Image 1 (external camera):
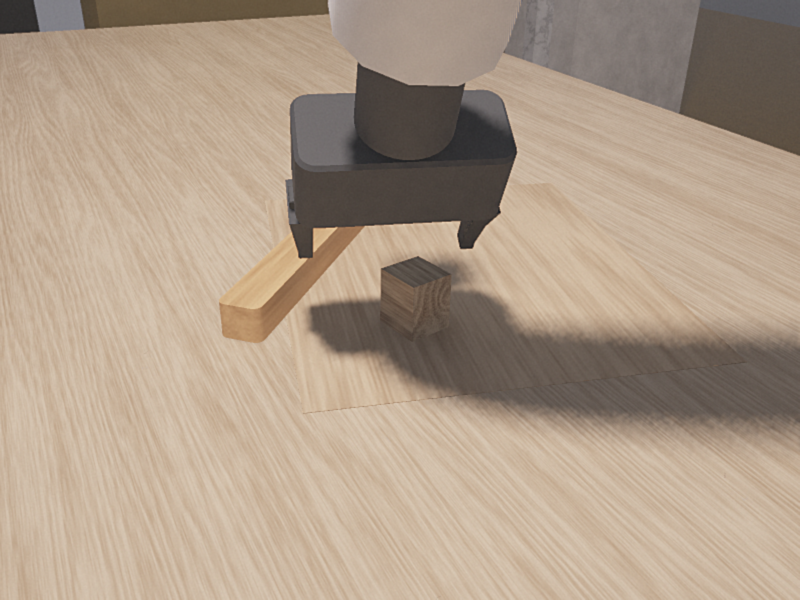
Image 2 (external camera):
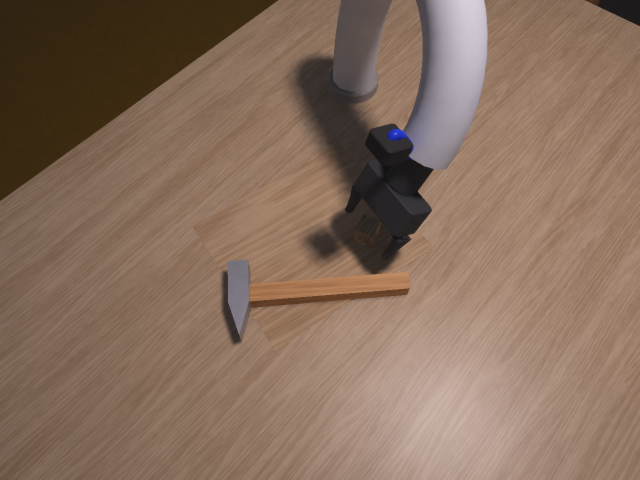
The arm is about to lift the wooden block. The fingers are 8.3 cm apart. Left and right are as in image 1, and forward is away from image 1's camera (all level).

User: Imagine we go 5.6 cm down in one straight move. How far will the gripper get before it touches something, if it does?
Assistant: About 4.3 cm
